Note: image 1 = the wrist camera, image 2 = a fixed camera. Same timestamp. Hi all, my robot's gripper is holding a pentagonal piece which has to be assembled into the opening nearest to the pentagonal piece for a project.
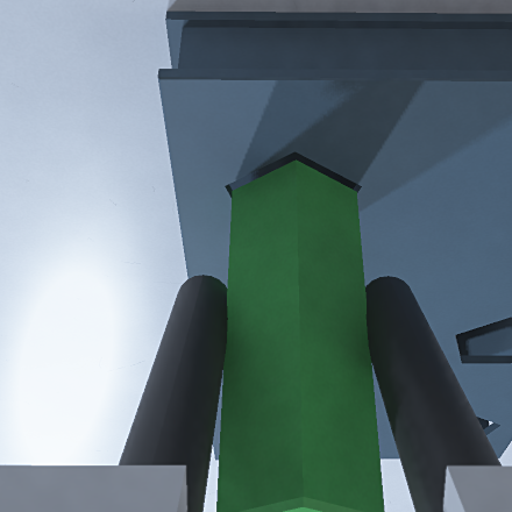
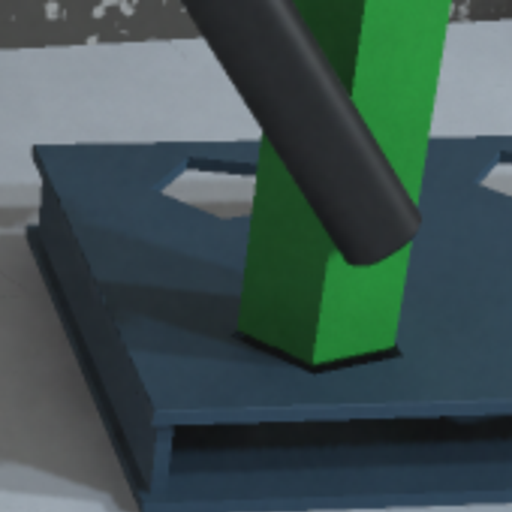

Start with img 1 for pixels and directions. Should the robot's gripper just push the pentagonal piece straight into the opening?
Yes. It's lined up and straight, so push it straight in.
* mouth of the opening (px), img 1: (292, 200)
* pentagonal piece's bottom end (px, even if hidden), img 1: (294, 200)
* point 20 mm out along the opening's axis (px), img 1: (294, 268)
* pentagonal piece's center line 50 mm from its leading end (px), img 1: (297, 389)
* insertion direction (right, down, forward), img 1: [-0.01, -0.79, 0.61]
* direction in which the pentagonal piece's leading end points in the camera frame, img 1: [-0.01, -0.79, 0.61]
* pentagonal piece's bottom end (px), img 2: (315, 332)
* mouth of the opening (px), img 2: (317, 333)
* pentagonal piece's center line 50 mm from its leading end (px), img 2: (352, 81)
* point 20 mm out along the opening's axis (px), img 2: (332, 237)
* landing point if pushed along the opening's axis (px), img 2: (315, 333)
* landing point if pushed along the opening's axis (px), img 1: (293, 199)
